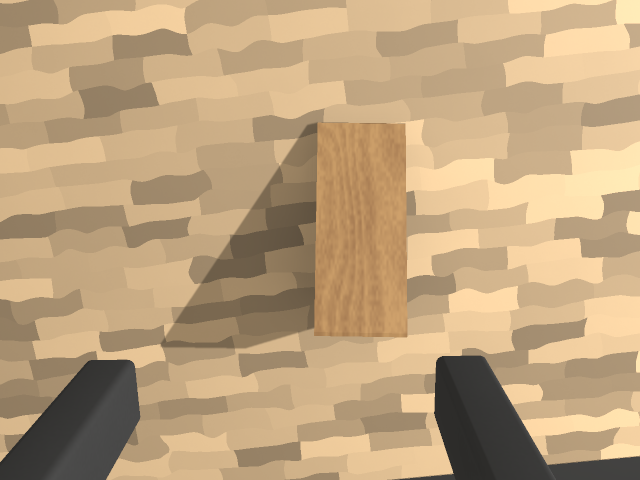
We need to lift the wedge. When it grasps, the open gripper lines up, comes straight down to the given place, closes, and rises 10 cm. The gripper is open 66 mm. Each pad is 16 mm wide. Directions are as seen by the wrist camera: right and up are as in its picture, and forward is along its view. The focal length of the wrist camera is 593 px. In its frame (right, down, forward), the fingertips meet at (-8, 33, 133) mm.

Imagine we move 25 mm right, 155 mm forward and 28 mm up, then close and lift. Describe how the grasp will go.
It's held firmly, and lifts cleanly.
